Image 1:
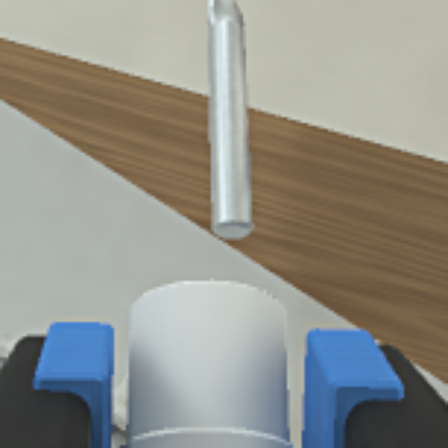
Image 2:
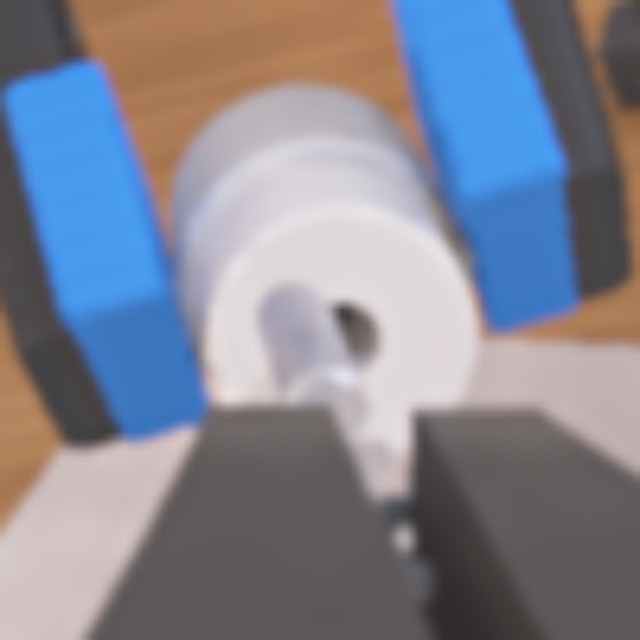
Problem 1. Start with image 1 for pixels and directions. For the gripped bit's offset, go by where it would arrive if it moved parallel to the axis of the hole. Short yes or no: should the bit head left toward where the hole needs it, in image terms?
Yes
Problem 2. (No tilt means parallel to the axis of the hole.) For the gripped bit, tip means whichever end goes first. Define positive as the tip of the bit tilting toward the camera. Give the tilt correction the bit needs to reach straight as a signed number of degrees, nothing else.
2
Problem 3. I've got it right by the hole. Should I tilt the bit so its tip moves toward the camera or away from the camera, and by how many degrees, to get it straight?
Tip toward the camera, 2°
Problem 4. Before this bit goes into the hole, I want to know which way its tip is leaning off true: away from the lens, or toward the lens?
Away from the lens
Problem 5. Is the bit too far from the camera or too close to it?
Too close to the camera, by 3.7 mm.
